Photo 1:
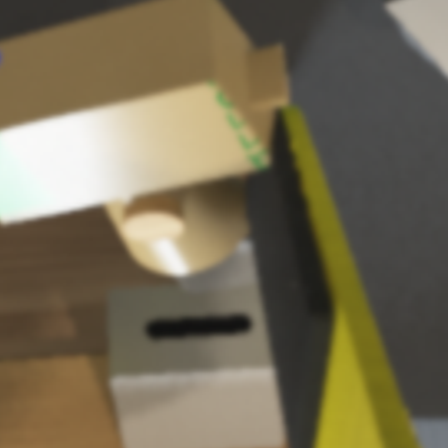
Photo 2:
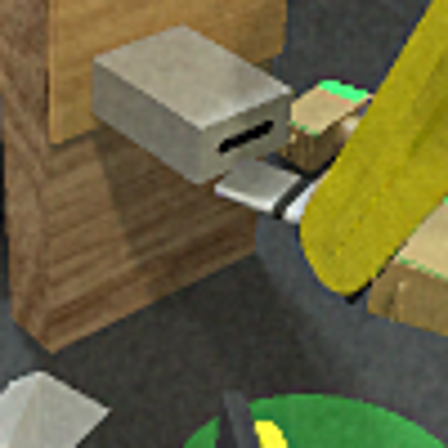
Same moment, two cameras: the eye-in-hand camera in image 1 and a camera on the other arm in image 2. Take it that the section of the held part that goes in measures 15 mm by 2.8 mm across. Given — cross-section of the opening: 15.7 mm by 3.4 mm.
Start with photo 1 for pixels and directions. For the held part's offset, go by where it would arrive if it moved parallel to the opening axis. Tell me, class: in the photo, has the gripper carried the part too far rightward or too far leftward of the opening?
It has carried it too far rightward.
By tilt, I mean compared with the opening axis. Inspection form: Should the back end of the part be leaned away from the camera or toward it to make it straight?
The back end should be leaned 3° away from the camera.
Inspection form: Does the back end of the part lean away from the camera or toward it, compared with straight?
The back end leans 3° toward the camera.
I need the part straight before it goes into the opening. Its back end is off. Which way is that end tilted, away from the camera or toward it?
Toward the camera.
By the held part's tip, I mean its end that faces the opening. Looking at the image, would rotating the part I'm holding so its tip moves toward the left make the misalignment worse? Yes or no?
No
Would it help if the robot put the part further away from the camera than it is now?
No
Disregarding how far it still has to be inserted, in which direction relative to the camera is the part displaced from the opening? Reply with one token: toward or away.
away
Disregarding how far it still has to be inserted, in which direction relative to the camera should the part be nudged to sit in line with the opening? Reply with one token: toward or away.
toward
